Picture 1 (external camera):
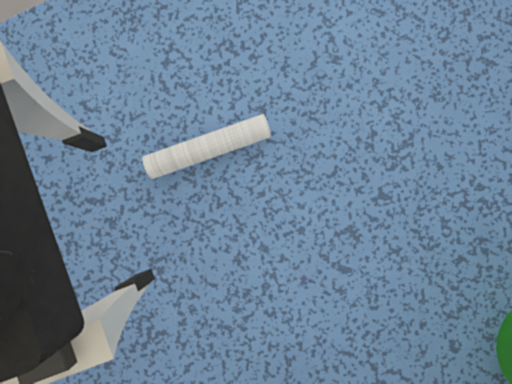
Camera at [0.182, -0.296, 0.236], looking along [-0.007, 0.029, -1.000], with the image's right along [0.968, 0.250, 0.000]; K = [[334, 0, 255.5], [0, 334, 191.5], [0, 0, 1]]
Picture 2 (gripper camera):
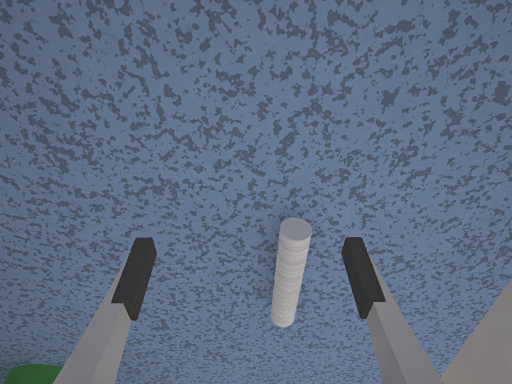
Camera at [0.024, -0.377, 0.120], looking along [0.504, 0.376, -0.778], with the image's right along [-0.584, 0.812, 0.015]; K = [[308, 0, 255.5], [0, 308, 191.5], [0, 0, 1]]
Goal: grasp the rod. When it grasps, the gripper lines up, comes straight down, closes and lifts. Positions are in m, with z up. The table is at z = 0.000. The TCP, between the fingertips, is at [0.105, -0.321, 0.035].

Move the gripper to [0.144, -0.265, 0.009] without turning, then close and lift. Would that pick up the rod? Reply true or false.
true

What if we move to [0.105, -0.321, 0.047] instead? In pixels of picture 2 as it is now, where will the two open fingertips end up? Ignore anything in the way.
[147, 270] and [350, 269]

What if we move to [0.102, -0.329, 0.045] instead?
[133, 254] and [340, 254]

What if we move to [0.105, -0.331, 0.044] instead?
[125, 256] and [331, 255]
